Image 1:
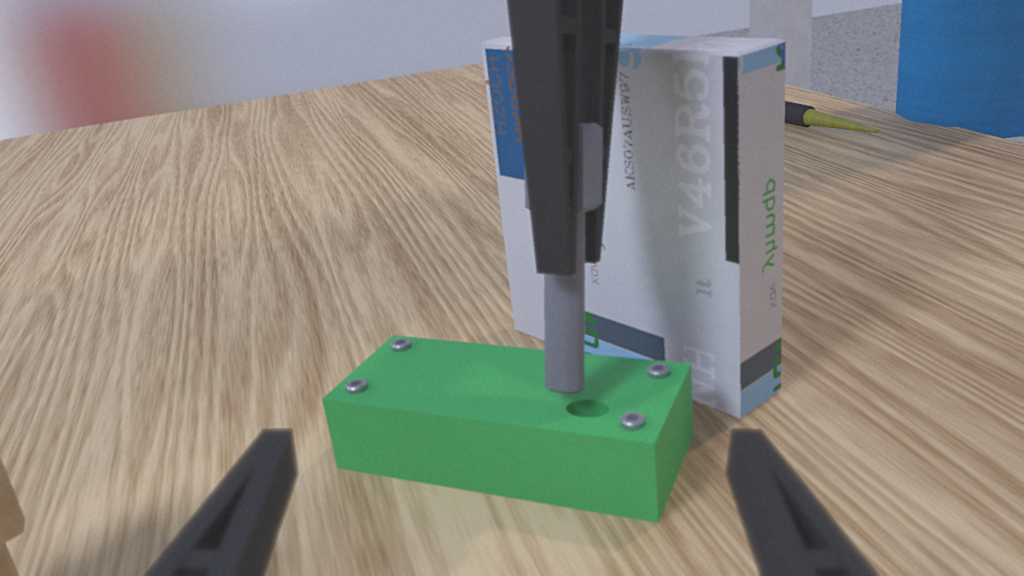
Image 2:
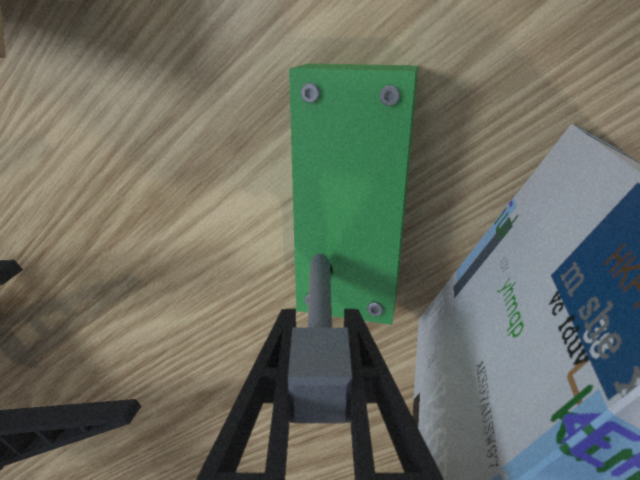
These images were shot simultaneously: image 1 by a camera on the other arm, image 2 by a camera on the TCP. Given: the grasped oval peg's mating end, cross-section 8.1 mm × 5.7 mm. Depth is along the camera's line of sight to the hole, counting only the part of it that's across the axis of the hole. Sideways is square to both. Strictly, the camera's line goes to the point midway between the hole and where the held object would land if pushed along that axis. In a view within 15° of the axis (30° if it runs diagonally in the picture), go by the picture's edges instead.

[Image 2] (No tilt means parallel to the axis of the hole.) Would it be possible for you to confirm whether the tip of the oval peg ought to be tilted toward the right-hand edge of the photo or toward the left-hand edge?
It ought to be tilted toward the right-hand edge.
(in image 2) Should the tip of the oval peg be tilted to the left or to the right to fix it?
The tip should be tilted to the right.
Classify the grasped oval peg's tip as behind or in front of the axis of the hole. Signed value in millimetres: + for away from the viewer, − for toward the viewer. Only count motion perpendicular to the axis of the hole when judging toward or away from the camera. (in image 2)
-4
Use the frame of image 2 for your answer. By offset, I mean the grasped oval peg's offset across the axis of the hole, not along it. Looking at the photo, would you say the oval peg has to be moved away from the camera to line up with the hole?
Yes
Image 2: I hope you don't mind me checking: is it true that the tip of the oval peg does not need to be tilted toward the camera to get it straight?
No
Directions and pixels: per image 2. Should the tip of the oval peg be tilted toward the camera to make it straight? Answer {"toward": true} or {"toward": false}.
{"toward": true}
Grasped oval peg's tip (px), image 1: [564, 389]
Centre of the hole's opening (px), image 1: [587, 408]
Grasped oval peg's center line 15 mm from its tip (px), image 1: [564, 315]
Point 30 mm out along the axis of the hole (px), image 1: [575, 267]
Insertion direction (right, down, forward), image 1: [0.11, 0.91, 0.39]
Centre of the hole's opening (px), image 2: [322, 272]
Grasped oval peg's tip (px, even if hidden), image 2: [320, 265]
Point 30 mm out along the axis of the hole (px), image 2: [293, 333]
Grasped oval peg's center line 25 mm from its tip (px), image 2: [320, 317]
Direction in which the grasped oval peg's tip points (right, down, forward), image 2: [0.00, -0.44, 0.90]
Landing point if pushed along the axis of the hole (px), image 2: [322, 259]
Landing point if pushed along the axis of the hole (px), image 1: [566, 406]
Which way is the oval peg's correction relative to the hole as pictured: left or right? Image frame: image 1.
Right
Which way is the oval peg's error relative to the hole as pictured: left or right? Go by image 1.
Left
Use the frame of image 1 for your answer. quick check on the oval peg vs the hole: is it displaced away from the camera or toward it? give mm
away from the camera, 2 mm
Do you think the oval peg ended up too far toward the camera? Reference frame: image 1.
No
